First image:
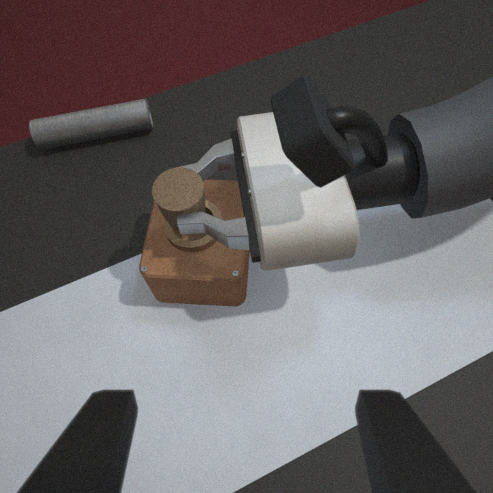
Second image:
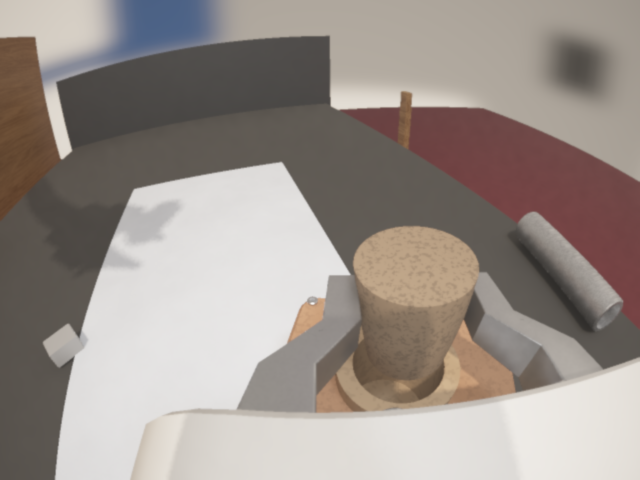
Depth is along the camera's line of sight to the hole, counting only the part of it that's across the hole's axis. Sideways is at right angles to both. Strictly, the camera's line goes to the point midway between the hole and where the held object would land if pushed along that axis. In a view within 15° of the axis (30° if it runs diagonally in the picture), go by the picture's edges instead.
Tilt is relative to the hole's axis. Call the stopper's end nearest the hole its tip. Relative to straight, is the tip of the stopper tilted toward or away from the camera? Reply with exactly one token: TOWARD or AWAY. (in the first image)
AWAY
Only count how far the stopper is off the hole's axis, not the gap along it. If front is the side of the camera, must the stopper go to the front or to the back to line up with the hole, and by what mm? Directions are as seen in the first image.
To the front, 3.1 mm.
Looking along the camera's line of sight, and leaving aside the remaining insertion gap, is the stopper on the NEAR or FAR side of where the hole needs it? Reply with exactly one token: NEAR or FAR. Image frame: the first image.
FAR
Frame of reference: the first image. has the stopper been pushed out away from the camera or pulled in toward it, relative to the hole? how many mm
pushed out away from the camera, 3.1 mm
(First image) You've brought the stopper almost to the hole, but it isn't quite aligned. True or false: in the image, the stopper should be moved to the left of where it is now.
False
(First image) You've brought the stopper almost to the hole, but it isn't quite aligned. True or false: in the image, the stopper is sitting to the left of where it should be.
True
